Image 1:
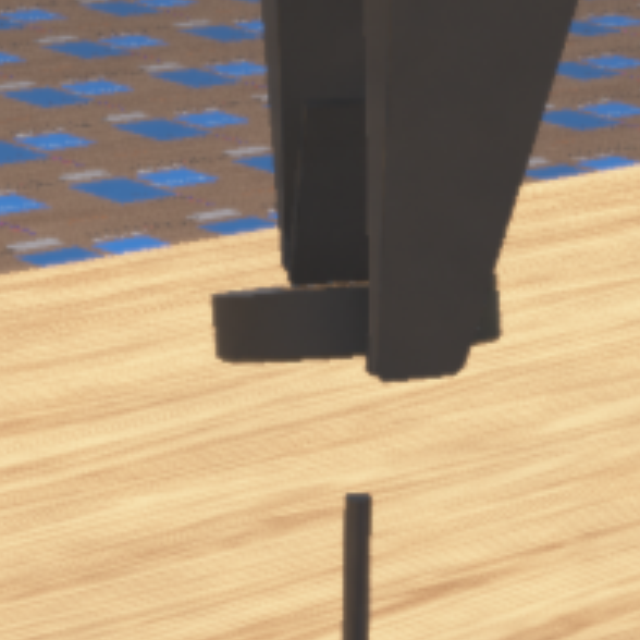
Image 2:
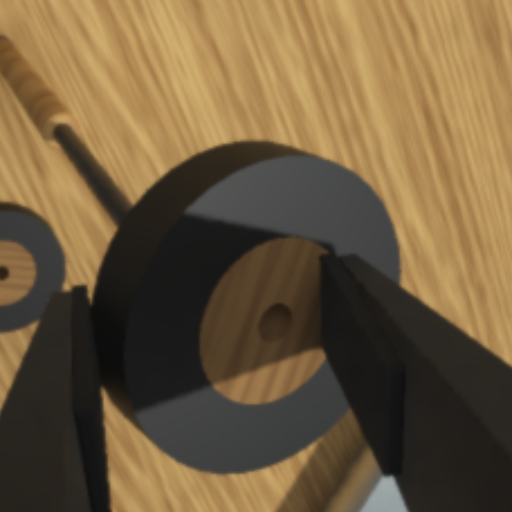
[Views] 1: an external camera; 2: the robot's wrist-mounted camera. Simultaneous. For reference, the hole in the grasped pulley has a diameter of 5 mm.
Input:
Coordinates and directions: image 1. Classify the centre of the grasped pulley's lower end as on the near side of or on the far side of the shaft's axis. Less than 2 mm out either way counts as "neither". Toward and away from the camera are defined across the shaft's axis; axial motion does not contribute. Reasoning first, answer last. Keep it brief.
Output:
Image 1: leading end at (360, 350), shaft at (357, 496)
Image 2: leading end at (231, 296), shaft at (138, 233)
Let g be the gap along the axis, d the offset away from image 1's camera, and s the offset to the right in image 1
s ≈ 0.0 mm
In image 1 it looks 20.9 mm out along the axis: 0.95 g + 0.31 d = 20.9
In image 2 it looks 4.7 mm across the axis (right is positive): 0.64 d - 0.77 s = 4.7
Solving: g = 19.6 mm, d = 7.3 mm
=> far side

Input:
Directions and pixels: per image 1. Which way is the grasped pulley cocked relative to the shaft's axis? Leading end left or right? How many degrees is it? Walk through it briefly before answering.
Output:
Leading end at (360, 350)
10 mm back along its center line: (354, 280)
If it were straight, that would be at (361, 282)
The difference has a component of 6.9 px left
At about 7.07 px/mm, that's 6.9 / 7.07 = 1.0 mm
Its rear end leans asin(1.0 / 10) = 6° that way, so its leading end points right
=> 6° right

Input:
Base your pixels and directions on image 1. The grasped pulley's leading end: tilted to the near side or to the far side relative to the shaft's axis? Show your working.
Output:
Leading end at (360, 350)
10 mm back along its center line: (354, 280)
If it were straight, that would be at (361, 282)
The difference has a component of 3.8 px to the far side
At about 1.75 px/mm, that's 3.8 / 1.75 = 2.2 mm
Its rear end leans asin(2.2 / 10) = 13° that way, so its leading end points to the near side
=> near side
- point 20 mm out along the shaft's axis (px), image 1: (360, 361)
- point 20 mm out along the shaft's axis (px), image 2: (179, 288)
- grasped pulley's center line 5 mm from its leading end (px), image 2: (253, 309)
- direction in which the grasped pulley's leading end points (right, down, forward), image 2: [-0.52, -0.32, 0.79]
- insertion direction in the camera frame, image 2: [-0.30, -0.39, 0.87]
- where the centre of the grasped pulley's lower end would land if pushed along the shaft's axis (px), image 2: (185, 242)
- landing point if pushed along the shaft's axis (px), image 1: (358, 480)

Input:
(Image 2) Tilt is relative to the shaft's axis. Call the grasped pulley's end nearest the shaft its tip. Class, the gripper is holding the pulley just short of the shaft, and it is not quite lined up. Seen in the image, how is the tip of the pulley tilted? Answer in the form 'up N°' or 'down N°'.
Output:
down 2°
